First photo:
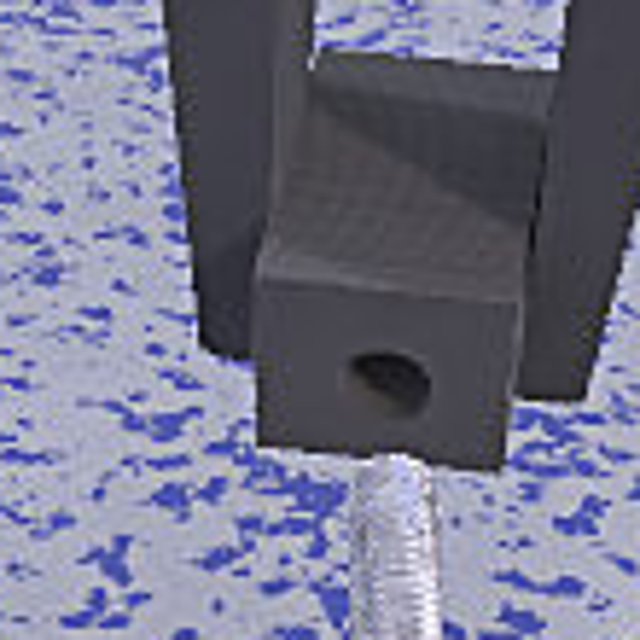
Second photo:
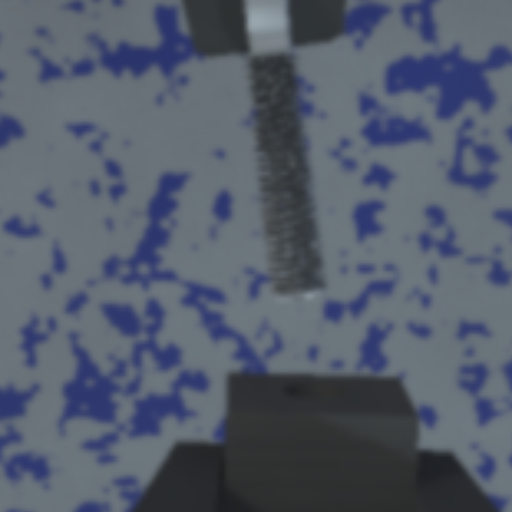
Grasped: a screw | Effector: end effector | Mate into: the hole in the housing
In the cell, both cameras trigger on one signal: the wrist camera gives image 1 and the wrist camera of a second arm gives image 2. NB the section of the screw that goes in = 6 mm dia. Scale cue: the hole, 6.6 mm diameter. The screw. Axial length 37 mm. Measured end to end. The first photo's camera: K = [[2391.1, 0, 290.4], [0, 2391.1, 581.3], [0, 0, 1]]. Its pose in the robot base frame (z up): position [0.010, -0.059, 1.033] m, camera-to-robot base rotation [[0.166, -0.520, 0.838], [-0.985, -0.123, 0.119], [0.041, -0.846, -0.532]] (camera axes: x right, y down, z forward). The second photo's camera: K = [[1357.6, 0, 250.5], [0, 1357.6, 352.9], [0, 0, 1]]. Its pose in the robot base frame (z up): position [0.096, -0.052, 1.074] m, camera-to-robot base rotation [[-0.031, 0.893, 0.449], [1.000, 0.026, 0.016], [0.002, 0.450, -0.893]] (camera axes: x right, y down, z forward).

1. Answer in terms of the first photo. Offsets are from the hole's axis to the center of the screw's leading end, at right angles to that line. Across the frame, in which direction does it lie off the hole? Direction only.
right
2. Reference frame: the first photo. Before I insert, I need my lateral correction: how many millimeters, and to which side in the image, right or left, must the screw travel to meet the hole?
2.0 mm, left
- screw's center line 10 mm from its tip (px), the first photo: [395, 590]
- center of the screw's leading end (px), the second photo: [298, 293]
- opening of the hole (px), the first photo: [385, 386]
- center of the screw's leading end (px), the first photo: [393, 484]
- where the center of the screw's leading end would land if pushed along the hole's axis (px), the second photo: [294, 390]
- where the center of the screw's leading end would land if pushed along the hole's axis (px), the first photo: [413, 389]
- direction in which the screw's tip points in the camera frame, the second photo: [0.12, 0.97, 0.22]
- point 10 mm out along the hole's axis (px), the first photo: [364, 483]
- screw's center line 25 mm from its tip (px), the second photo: [267, 35]
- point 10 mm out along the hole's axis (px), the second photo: [318, 292]
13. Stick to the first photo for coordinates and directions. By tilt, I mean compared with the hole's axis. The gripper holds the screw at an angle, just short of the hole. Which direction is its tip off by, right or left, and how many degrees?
Left, 9 degrees
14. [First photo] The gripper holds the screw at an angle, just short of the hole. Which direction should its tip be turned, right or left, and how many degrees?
Right, 9 degrees
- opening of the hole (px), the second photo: [314, 390]
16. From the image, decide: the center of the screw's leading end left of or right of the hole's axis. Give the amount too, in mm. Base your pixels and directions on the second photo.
left, 2.0 mm
